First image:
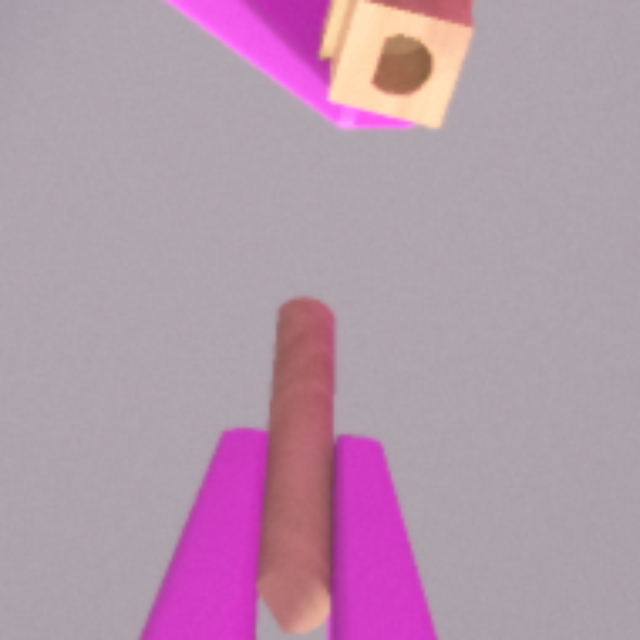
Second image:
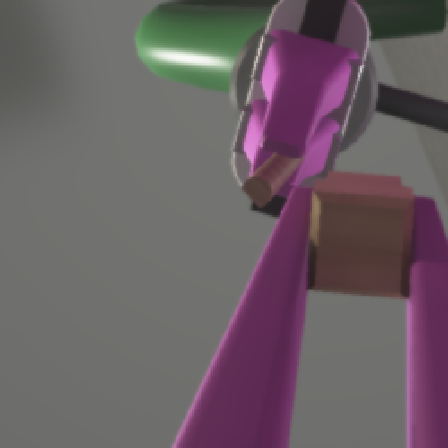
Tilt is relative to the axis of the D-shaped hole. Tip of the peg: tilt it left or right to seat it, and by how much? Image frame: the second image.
Right by 4°
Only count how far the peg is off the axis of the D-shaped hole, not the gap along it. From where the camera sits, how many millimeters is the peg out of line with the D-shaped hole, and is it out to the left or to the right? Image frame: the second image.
23.0 mm, to the left
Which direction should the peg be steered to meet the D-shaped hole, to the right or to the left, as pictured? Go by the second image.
It should be steered to the right.
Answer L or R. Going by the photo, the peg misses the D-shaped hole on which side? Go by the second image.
L
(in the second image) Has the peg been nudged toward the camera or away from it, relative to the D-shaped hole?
Away from it
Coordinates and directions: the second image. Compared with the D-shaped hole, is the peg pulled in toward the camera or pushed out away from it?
Pushed out
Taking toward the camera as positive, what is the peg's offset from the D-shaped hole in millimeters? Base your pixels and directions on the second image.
-11.1 mm
